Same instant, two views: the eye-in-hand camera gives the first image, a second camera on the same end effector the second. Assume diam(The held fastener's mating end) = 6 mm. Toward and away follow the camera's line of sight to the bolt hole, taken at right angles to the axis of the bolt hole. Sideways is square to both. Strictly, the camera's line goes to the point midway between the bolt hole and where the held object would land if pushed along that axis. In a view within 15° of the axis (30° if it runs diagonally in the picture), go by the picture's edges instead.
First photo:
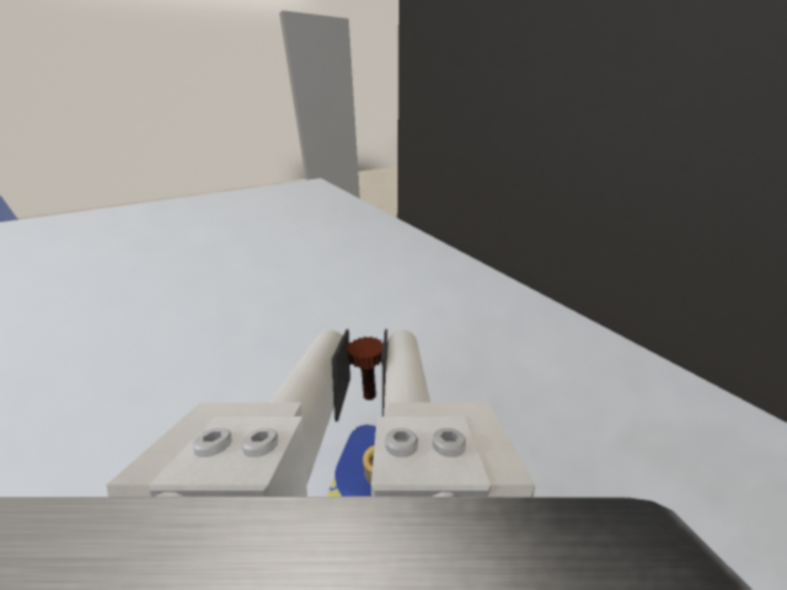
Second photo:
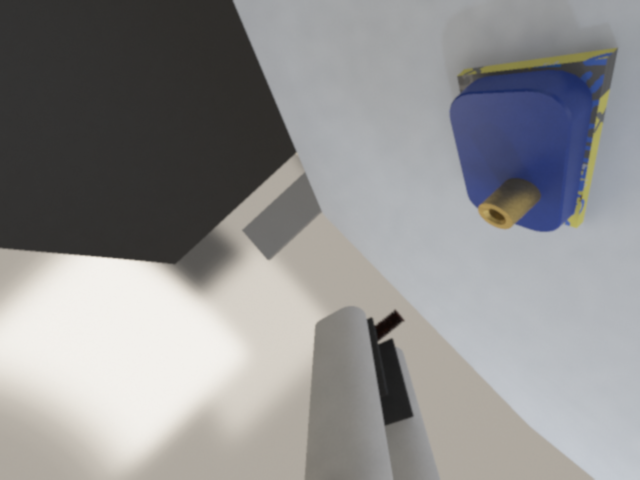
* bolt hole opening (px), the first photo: (376, 458)
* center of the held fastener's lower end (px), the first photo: (369, 396)
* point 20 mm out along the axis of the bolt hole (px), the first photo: (375, 437)
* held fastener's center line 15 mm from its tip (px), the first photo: (367, 367)
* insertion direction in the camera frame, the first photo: [0.00, 0.83, 0.56]
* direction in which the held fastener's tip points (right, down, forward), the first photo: [0.03, 0.90, 0.44]
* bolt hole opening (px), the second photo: (494, 216)
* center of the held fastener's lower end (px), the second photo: (400, 314)
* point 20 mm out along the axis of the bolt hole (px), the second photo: (458, 250)
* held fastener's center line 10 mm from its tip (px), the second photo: (380, 330)
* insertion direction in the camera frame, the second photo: [0.73, -0.68, 0.02]
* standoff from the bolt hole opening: 55 mm
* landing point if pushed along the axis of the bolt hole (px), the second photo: (500, 219)
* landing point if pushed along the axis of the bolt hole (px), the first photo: (374, 463)
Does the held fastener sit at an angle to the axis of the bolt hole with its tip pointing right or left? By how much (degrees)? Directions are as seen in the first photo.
1° right
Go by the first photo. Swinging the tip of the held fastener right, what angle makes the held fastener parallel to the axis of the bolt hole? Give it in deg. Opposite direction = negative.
-1
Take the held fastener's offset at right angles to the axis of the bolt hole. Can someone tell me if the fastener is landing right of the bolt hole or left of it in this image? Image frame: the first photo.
It's landing left of it.
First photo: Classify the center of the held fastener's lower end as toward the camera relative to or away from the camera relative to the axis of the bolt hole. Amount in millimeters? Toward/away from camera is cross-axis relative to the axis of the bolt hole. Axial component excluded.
2 mm toward
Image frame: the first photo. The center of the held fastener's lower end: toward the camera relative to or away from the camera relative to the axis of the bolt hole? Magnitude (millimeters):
2 mm toward
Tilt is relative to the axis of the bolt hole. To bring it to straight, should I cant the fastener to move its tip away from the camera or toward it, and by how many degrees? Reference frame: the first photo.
Tip away from the camera, 8°
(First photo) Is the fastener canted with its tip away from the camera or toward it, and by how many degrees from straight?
Tip toward the camera, 8°
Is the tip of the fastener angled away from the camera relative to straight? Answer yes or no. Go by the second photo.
no
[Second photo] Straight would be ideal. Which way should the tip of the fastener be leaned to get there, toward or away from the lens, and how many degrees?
Away from the lens, 7°
